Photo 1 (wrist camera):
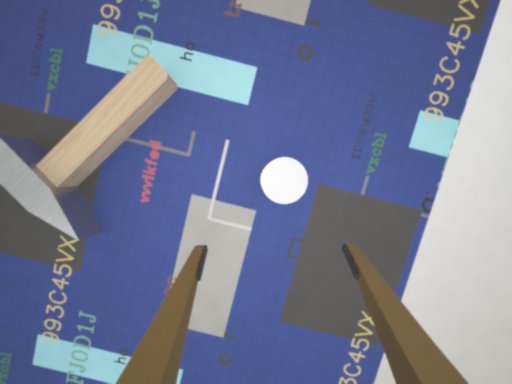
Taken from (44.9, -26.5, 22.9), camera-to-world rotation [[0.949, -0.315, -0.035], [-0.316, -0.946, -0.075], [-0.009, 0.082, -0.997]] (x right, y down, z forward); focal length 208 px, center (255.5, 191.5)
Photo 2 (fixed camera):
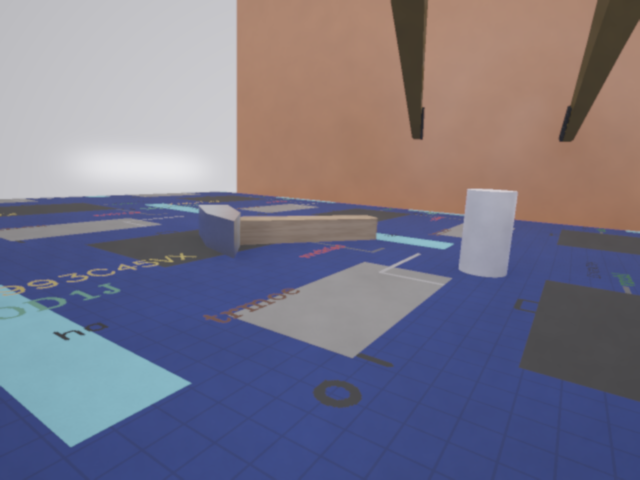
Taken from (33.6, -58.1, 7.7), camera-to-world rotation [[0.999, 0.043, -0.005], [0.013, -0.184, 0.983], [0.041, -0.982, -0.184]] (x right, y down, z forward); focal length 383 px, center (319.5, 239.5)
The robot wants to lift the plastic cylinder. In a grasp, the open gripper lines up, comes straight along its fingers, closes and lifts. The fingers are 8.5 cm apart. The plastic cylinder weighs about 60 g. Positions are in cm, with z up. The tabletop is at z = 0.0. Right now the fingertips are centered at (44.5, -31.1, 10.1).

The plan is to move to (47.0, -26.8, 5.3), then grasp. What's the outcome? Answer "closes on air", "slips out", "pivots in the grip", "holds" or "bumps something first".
holds

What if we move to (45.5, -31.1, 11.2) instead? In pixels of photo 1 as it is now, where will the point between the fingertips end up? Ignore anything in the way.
(291, 247)

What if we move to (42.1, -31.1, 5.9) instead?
(242, 238)

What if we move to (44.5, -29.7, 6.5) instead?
(265, 214)

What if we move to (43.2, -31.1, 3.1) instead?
(256, 225)

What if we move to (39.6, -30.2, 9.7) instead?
(198, 253)

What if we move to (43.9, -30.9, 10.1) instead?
(265, 246)

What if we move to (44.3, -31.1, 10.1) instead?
(271, 247)

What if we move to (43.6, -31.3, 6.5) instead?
(260, 237)
